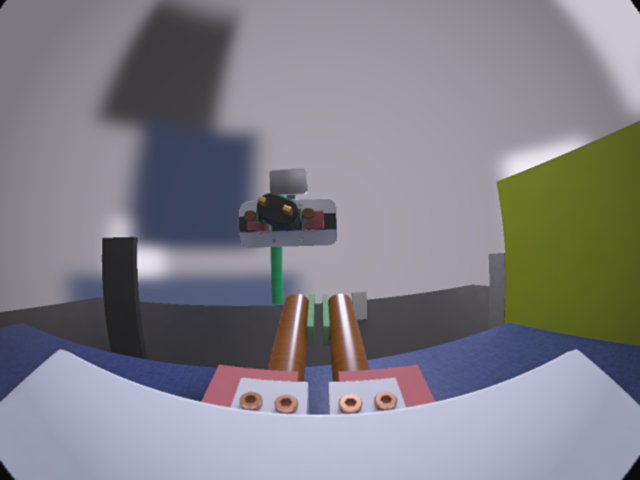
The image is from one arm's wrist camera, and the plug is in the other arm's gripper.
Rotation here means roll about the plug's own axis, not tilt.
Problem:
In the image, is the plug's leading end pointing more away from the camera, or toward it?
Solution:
Toward

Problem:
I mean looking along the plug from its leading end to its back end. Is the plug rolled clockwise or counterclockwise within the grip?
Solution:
Clockwise

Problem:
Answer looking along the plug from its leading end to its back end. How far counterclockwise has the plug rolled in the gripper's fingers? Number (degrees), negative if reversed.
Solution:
-23
